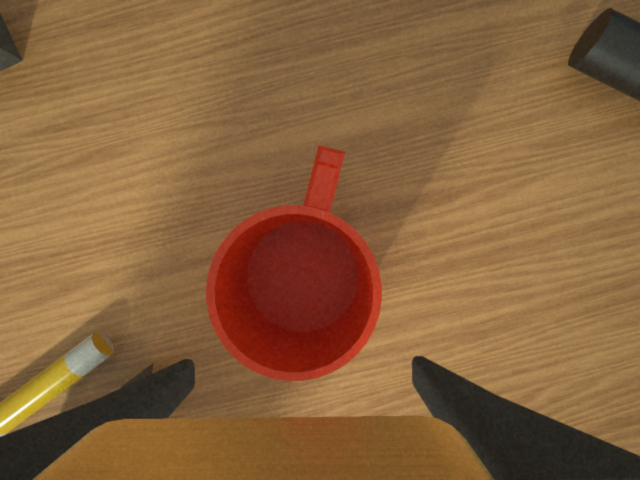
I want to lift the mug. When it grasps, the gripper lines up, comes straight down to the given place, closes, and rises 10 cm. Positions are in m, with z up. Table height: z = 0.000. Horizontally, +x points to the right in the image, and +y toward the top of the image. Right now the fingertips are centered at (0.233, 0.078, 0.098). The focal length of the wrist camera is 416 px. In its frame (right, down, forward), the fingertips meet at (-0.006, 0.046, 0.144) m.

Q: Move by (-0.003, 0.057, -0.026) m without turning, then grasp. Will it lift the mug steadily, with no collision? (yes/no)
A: no

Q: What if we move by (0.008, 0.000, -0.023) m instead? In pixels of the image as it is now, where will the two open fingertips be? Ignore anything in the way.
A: (232, 355) and (419, 352)

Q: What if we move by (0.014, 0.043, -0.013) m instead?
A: (241, 249) and (441, 245)
